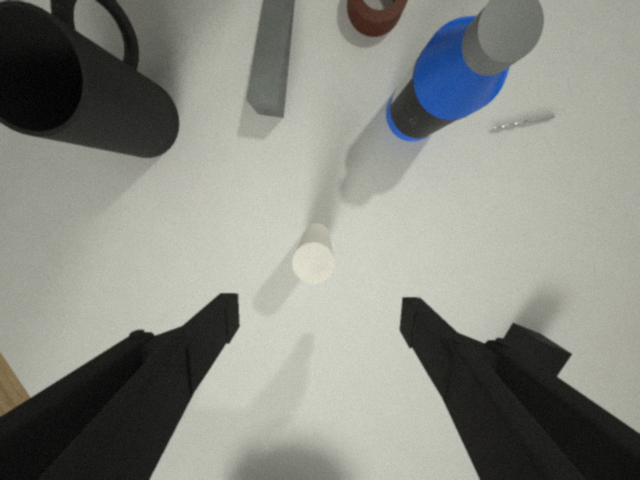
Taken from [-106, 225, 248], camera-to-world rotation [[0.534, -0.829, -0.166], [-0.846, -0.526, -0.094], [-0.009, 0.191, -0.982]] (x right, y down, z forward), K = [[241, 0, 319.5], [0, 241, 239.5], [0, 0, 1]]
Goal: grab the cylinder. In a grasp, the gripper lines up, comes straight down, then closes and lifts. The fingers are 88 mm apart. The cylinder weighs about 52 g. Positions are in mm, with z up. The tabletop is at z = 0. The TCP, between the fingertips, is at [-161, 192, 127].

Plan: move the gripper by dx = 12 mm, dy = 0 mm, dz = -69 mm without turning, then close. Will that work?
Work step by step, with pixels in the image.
Open fingertips: [274, 258] and [382, 260]
Their height above the table: 57 mm
Way in: clear.
The fingers overlap it by 42 mm from their tips.
Width at the pads: 30 mm
Once gripped, the pads press on it head-on.
Weight: about 52 g
Center of mass: [315, 246], 8 mm horizontally from the middle of where it's gripped
The pads can hold that.
Answer: Yes.

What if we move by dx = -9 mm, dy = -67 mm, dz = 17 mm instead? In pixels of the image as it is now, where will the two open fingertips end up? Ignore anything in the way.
[333, 405] and [507, 409]

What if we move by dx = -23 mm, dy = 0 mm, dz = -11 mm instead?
[226, 331] and [371, 335]

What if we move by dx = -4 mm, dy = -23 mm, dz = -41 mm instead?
[283, 303] and [405, 306]

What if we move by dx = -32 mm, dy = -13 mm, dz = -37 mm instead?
[250, 329] and [372, 332]
